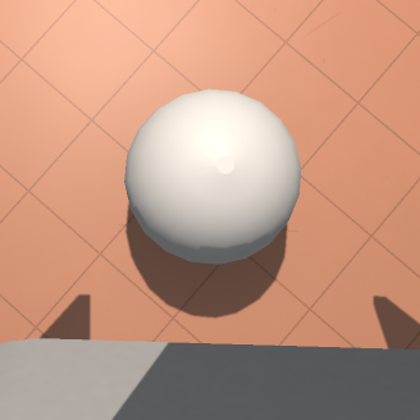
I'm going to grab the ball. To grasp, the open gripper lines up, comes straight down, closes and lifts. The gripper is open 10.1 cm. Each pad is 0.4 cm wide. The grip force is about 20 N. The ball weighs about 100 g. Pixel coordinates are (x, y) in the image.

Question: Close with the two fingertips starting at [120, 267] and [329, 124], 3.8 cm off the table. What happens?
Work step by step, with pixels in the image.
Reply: Way in: clear.
The fingers overlap it by 3.0 cm from their tips.
Width at the pads: 6.6 cm
Once gripped, the pads press on it about 20° from head-on.
Weight: about 100 g
Center of mass: [211, 177], 0.9 cm horizontally from the middle of where it's gripped
The pads can hold that.
Answer: It's held firmly, and lifts cleanly.
